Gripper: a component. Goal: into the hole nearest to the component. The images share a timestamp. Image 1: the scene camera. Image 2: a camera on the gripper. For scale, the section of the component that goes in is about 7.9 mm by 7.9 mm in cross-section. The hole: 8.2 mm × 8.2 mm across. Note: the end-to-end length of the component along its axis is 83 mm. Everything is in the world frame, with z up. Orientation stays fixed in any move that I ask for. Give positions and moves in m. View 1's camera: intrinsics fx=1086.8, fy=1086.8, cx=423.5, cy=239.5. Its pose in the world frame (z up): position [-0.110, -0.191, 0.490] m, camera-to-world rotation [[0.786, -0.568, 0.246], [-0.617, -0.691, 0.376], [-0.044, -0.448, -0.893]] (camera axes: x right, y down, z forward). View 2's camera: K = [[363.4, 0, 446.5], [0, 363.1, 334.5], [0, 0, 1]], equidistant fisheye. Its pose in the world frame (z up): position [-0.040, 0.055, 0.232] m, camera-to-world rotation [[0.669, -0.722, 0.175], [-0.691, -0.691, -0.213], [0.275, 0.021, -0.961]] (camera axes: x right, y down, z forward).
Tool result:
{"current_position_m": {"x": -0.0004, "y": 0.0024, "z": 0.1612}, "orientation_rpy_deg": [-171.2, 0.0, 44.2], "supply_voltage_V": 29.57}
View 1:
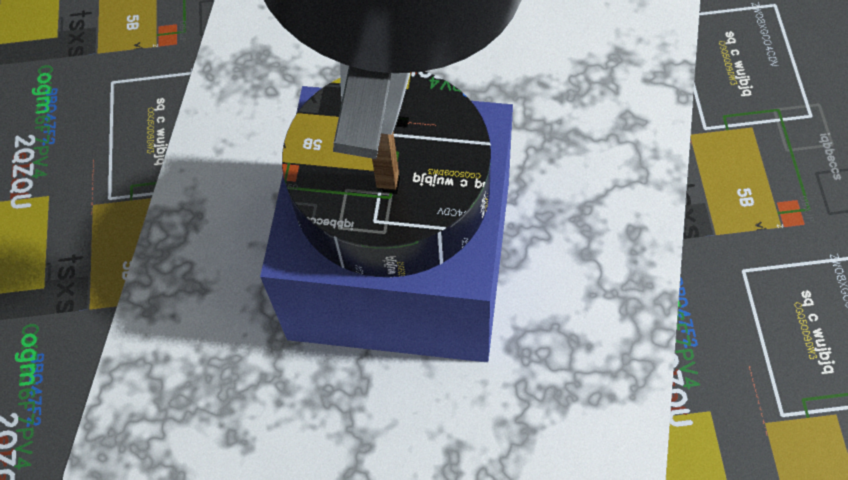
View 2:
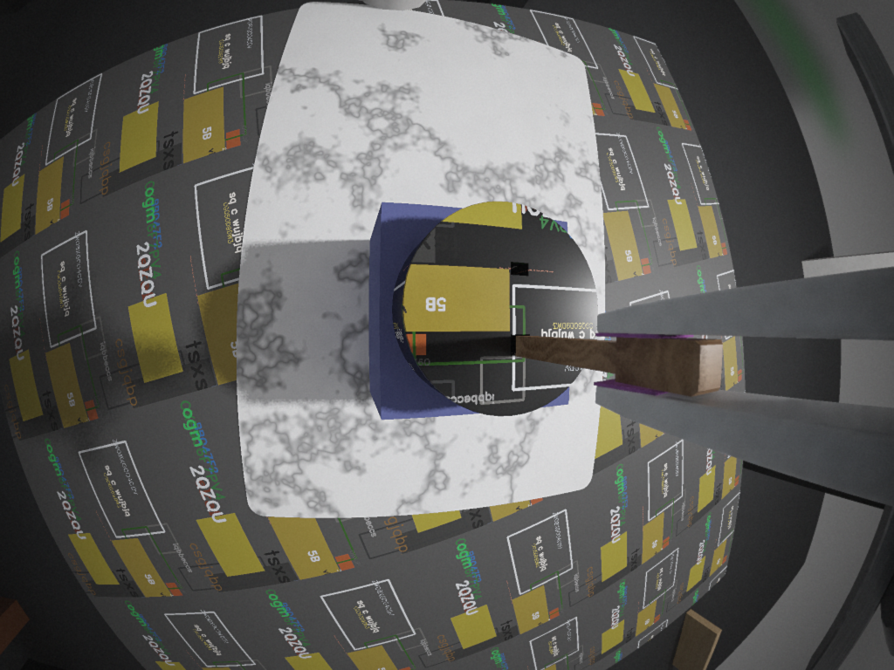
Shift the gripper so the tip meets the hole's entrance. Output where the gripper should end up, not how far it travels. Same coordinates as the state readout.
{"x": -0.0004, "y": 0.0025, "z": 0.1580}

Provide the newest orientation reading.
[-171.2, 0.0, 44.2]
